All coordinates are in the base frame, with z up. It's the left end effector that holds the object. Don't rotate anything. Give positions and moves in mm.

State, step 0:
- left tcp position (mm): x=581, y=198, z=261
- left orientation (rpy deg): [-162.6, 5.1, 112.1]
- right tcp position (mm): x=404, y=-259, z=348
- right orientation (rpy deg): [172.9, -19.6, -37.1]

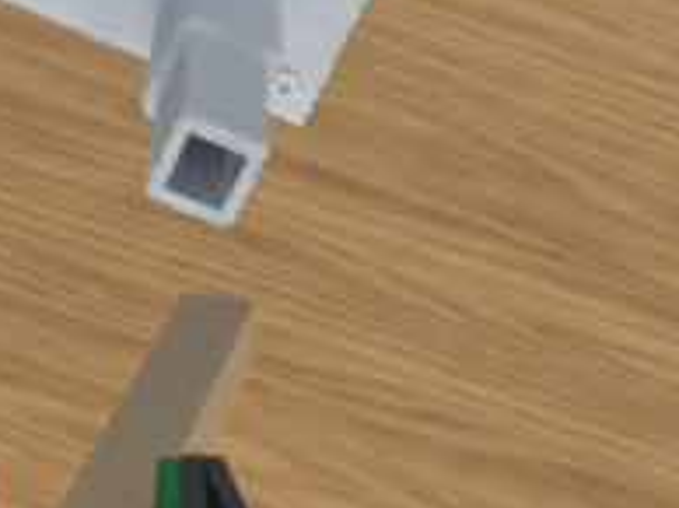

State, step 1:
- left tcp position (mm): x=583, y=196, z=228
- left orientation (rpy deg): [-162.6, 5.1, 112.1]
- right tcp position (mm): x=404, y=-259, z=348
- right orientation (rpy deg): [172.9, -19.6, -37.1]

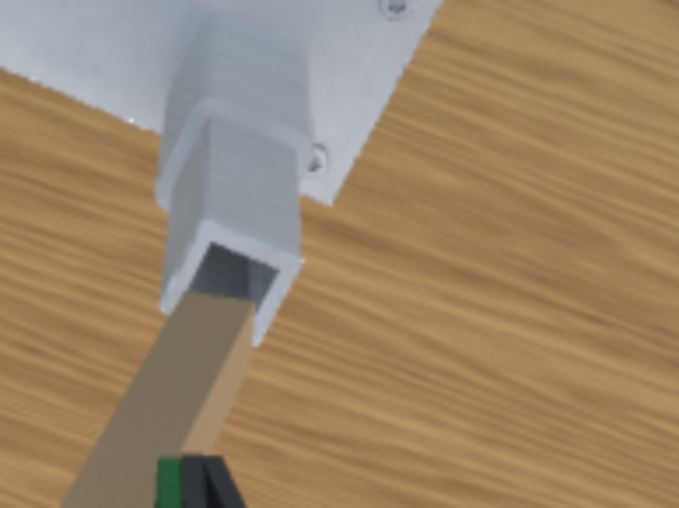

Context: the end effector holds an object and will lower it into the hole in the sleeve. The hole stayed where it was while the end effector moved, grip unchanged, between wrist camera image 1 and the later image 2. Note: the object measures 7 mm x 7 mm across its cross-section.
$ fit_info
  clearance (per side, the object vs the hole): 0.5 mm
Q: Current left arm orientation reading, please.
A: [-162.6, 5.1, 112.1]
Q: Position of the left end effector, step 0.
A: x=581, y=198, z=261
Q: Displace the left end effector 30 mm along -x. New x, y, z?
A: x=553, y=196, z=228
